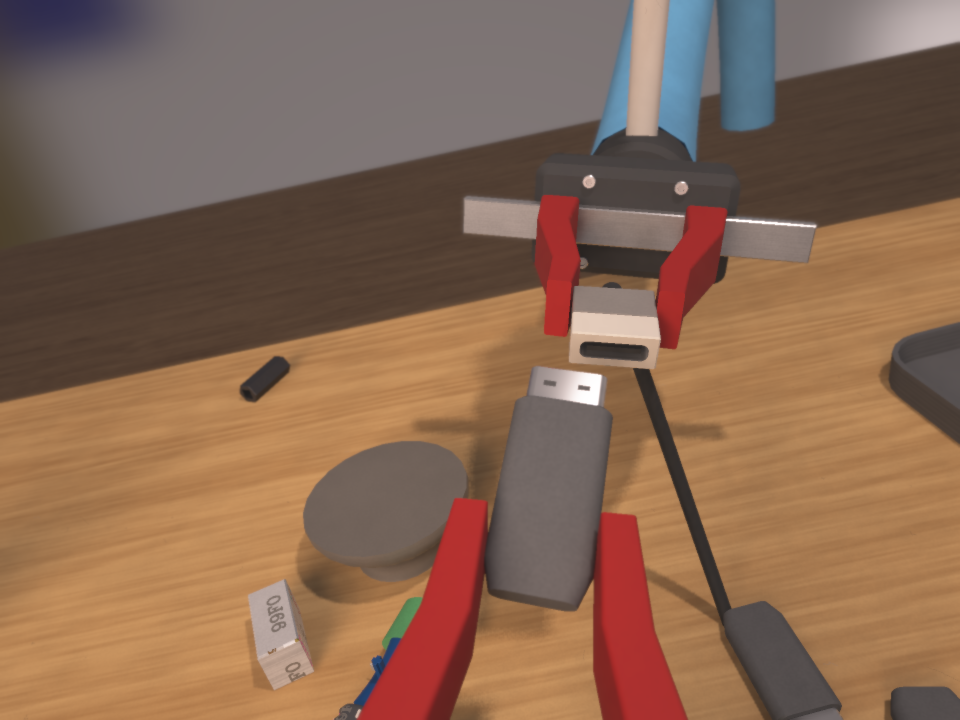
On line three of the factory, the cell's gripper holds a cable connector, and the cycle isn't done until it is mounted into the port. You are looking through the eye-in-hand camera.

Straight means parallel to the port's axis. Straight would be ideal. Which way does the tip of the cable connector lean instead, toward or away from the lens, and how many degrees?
Toward the lens, 21°
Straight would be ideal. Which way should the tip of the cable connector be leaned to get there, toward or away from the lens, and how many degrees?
Away from the lens, 21°
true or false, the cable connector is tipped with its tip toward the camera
true
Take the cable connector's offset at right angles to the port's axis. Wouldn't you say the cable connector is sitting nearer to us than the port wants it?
Yes
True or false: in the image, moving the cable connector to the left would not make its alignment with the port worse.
False
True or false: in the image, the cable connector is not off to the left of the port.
False
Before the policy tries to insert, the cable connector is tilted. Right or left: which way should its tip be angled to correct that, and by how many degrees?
Left, 7 degrees
